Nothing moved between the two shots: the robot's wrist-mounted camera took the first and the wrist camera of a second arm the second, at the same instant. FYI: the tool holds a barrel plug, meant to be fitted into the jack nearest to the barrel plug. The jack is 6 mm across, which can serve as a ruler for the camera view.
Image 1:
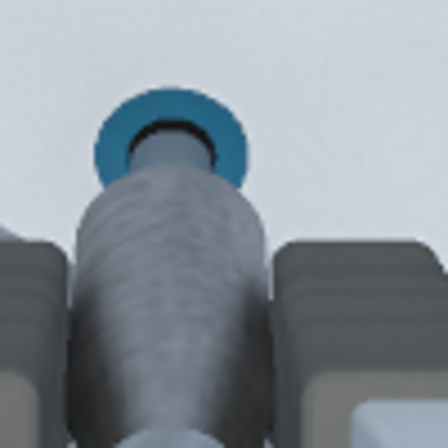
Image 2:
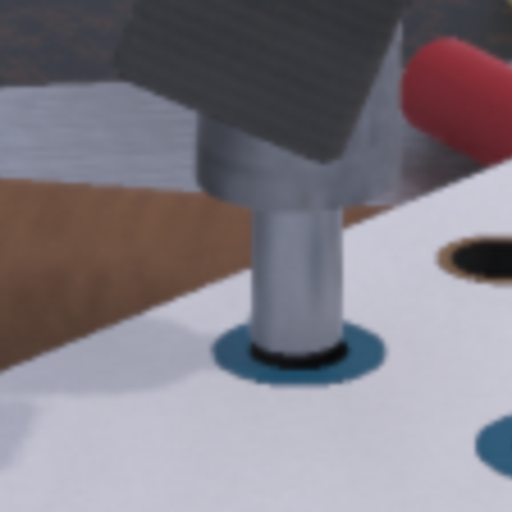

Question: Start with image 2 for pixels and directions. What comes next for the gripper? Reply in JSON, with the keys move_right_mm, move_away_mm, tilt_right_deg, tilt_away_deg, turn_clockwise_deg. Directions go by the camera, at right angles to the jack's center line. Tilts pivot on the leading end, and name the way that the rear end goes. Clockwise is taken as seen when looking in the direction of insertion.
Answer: {"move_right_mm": 0.2, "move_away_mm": -0.1, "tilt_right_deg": 0, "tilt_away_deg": 0, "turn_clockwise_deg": 0}
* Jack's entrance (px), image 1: (171, 156)
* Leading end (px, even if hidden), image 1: (170, 160)
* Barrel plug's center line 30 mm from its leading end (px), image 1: (170, 432)
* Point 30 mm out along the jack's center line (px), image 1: (168, 424)
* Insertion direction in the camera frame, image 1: [0.01, -0.56, 0.83]
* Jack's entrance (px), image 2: (299, 351)
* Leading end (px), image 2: (296, 348)
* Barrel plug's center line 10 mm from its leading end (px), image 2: (297, 190)
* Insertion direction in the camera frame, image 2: [-0.03, 0.97, 0.23]
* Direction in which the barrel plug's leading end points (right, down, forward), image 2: [-0.02, 0.97, 0.23]
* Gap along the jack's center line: 0.2 mm
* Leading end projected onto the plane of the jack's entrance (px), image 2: (296, 350)
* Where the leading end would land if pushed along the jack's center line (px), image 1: (170, 159)
